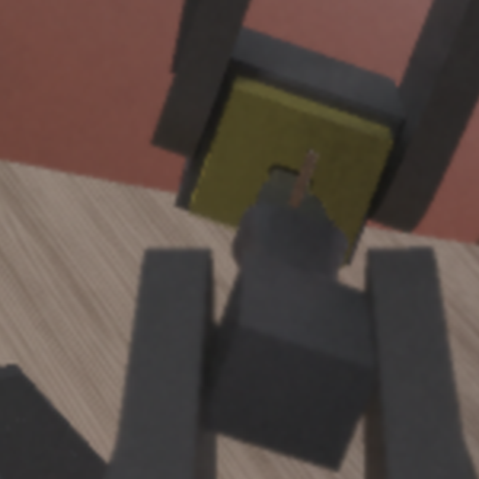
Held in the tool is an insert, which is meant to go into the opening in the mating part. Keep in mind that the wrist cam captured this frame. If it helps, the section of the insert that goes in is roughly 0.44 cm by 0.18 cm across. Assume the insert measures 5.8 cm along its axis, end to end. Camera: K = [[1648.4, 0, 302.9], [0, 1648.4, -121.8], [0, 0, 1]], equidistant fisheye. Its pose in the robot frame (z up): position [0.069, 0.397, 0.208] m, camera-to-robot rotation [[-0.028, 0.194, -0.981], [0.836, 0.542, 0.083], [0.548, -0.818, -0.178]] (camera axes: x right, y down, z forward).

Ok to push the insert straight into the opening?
Yes. It's lined up and straight, so push it straight in.
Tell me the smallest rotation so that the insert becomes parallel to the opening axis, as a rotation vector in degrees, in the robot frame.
[0, 0, 0]
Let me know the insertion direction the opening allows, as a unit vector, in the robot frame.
[-0.99, 0.03, -0.12]
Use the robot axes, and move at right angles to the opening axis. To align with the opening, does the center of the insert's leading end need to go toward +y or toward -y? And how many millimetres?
0 mm
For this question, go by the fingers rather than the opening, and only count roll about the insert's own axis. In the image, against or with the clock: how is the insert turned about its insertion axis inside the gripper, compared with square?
with the clock
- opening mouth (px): (289, 179)
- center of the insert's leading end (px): (289, 181)
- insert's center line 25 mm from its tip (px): (289, 255)
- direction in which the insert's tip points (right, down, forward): [-0.01, -0.08, 1.00]
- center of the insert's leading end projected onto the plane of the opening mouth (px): (289, 178)
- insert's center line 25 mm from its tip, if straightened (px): (289, 256)
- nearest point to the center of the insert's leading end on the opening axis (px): (289, 182)
